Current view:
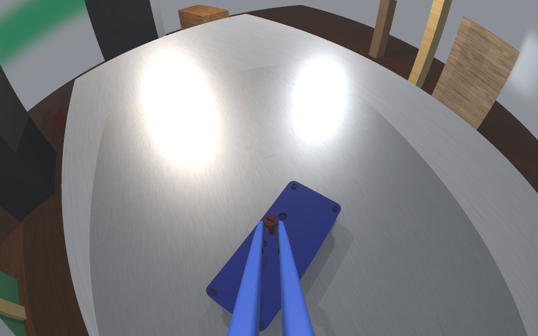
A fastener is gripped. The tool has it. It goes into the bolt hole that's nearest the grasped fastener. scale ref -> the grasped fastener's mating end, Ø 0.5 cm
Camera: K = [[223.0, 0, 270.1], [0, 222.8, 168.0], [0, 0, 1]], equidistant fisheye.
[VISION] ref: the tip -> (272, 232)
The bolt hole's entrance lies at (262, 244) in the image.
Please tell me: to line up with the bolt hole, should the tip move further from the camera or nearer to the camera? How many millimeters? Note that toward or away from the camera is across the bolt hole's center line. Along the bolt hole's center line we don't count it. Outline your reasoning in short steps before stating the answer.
Tip at (272, 232), bolt hole at (262, 244)
Gap along the axis ≈ 9.8 mm
Pushed straight in, it lands at (272, 236)
Its miss has a component of 6.9 px further from the camera
Scale that way ≈ 1.19 px/mm
Offset = 6.9 / 1.19 = 5.8 mm
Answer: nearer, 5.8 mm
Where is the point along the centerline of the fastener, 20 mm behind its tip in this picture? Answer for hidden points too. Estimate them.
(270, 221)
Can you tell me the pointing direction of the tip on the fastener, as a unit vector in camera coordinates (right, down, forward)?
[0.06, 0.61, 0.79]
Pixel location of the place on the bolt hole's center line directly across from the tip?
(261, 240)
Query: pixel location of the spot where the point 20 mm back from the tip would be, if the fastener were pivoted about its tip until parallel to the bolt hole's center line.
(272, 221)
